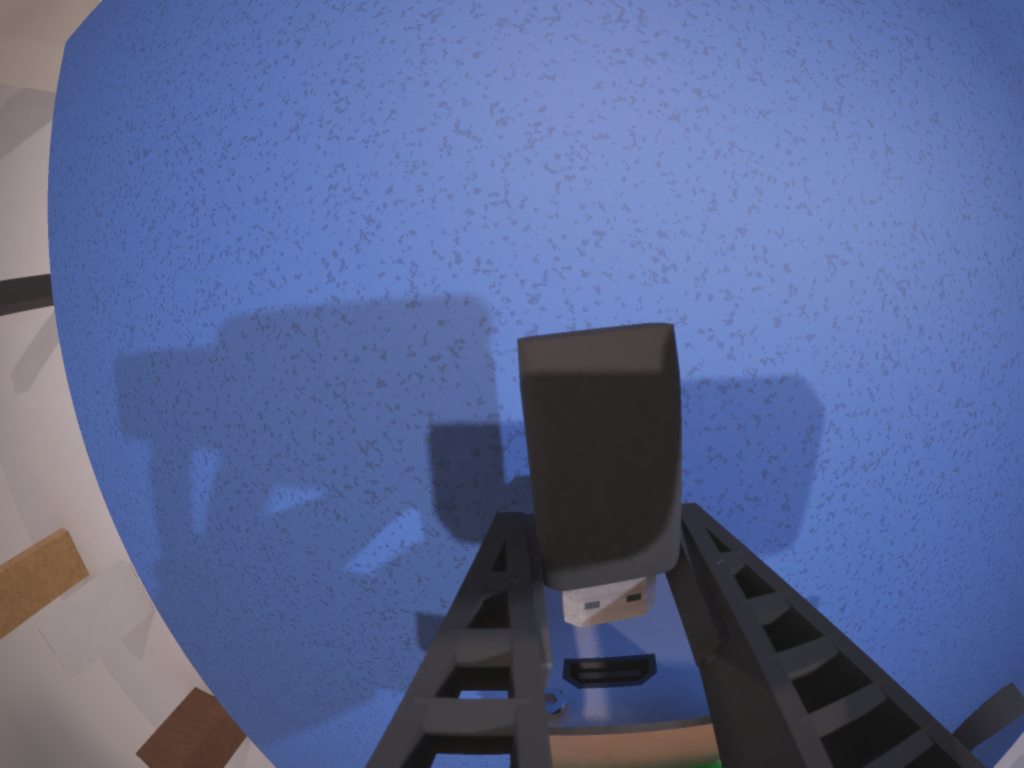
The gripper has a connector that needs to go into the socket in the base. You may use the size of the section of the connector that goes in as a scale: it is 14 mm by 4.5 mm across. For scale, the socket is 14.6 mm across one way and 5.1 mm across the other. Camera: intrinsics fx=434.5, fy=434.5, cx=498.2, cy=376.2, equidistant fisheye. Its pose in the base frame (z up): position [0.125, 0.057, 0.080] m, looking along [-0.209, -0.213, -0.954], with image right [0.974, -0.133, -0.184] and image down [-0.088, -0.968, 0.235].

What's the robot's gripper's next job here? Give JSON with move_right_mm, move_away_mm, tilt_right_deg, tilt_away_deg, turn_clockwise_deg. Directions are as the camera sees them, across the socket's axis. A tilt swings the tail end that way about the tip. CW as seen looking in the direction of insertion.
{"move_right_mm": -0.1, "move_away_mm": 1.6, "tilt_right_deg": -1, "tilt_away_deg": -3, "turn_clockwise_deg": 11}
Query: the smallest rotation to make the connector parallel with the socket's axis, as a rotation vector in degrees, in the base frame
[3, 0, 1]
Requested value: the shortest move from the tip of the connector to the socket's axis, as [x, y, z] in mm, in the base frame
[-0.1, 0.0, -1.6]
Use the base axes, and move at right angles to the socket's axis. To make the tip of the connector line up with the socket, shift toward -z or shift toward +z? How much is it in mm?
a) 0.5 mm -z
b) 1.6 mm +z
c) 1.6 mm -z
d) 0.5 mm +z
c
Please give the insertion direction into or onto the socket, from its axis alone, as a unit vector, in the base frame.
[0.02, -1.00, 0.00]
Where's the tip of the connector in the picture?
(610, 613)
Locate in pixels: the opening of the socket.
(609, 671)
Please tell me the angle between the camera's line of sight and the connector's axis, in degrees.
48°
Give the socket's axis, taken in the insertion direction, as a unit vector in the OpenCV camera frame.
[0.15, 0.97, 0.21]
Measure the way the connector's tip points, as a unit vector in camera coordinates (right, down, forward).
[0.13, 0.98, 0.16]
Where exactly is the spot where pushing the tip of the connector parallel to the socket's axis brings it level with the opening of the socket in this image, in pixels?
(610, 678)
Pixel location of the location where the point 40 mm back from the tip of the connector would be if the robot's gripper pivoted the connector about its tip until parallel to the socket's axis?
(592, 352)
